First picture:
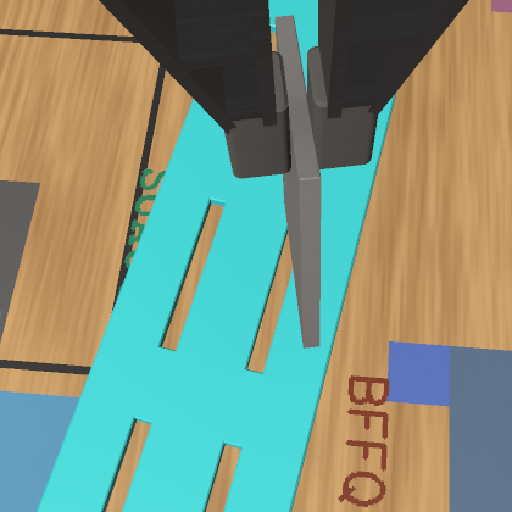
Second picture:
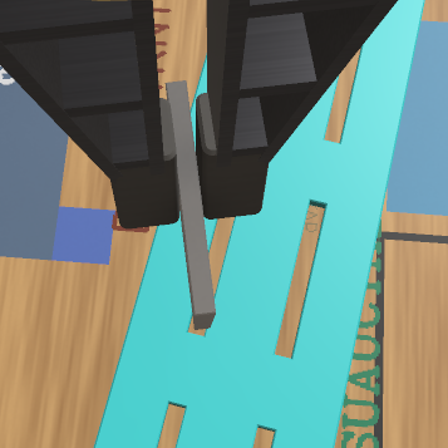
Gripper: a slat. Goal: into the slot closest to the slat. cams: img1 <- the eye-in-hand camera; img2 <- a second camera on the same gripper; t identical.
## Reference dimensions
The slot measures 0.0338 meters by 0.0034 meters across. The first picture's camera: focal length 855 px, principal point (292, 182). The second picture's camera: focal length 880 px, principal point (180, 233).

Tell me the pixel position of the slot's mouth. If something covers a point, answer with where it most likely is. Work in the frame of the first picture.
(277, 291)

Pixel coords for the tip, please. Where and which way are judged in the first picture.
(300, 270)

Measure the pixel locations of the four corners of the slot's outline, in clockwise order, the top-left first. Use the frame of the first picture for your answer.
(290, 217), (306, 221), (262, 372), (245, 368)

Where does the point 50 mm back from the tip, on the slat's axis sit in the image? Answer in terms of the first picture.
(296, 92)

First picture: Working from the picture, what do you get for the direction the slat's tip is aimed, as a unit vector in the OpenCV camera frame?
[0.02, 0.61, 0.79]

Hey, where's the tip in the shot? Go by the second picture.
(191, 244)

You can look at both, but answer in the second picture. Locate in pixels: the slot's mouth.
(215, 256)

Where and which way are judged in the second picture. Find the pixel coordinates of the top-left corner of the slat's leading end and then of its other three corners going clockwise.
(173, 162), (188, 160), (210, 328), (194, 330)

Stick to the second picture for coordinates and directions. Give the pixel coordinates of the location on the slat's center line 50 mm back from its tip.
(190, 195)

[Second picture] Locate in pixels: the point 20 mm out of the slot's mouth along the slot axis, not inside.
(218, 224)

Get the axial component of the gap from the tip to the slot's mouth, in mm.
10 mm

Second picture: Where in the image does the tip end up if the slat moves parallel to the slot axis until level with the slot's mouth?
(191, 259)

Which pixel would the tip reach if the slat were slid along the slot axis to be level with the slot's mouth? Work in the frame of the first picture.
(301, 288)

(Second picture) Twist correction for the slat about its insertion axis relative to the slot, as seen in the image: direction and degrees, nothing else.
clockwise 22°

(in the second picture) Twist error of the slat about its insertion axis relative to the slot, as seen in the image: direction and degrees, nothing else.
counterclockwise 22°

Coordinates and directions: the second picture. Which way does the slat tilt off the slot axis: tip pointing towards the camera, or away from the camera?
away
